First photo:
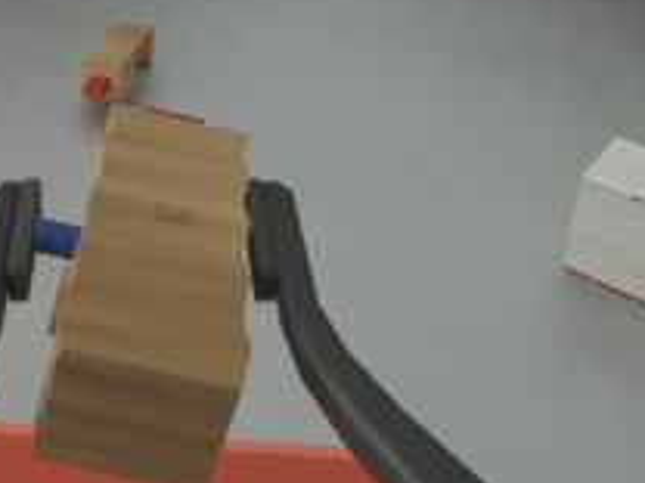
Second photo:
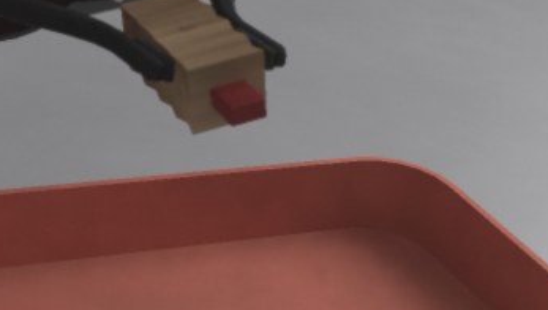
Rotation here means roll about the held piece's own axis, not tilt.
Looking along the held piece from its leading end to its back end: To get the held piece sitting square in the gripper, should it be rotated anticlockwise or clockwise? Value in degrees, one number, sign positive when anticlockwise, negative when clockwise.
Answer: -12
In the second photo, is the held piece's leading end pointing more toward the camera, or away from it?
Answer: Toward
